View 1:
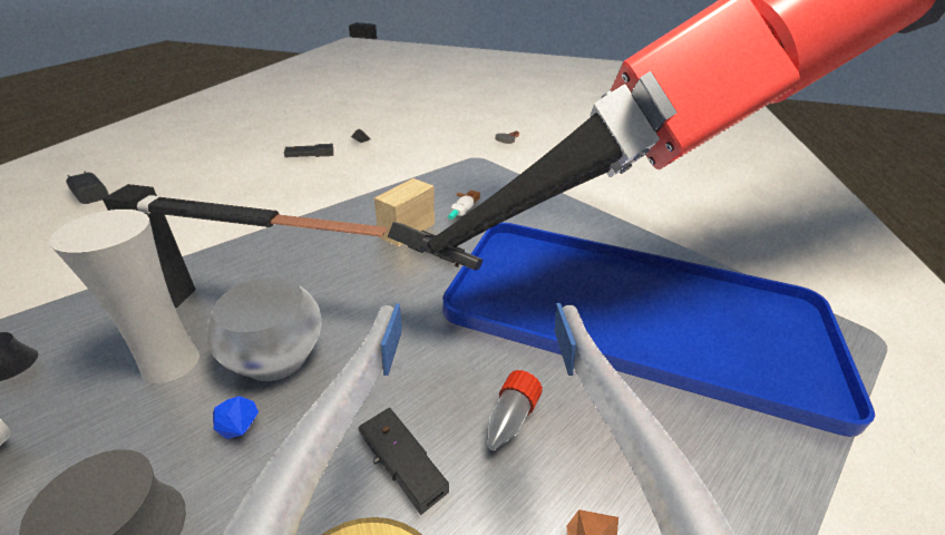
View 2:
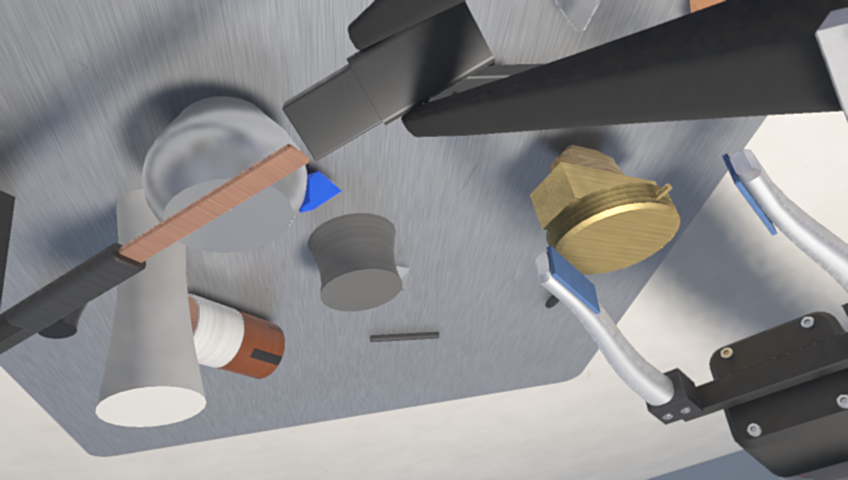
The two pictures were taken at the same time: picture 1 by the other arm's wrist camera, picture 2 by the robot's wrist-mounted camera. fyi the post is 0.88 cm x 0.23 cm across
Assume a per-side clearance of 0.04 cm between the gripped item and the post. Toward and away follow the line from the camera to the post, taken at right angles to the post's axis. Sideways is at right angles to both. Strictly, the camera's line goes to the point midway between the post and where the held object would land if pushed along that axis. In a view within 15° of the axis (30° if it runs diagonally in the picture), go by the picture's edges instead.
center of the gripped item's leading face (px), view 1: [394, 230]
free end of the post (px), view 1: [384, 232]
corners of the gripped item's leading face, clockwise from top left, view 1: [393, 221], [402, 223], [396, 238], [386, 237]
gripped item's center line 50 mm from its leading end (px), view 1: [475, 263]
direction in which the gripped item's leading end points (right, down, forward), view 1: [-0.92, -0.37, 0.15]
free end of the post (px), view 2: [300, 152]
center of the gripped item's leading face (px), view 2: [299, 131]
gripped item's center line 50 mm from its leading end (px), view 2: [470, 30]
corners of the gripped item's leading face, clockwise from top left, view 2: [284, 101], [317, 153], [315, 162], [281, 108]
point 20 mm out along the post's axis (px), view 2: [361, 114]
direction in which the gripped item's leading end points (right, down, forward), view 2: [-0.87, 0.49, 0.09]
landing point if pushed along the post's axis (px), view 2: [287, 139]
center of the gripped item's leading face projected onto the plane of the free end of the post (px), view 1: [387, 229]
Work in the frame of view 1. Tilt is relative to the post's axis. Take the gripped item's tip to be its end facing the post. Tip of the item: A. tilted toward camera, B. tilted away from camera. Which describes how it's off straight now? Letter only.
B
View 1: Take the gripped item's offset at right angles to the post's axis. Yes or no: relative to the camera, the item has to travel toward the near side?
Yes
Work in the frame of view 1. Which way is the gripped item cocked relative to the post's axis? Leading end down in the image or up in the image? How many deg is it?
up, 15.0°
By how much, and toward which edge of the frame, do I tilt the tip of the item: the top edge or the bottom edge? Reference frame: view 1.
15.0° toward the bottom edge
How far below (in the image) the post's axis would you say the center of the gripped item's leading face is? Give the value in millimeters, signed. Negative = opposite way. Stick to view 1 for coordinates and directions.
-1.8
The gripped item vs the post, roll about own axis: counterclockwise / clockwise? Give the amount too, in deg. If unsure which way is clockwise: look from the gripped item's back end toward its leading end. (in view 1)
clockwise, 34.0°
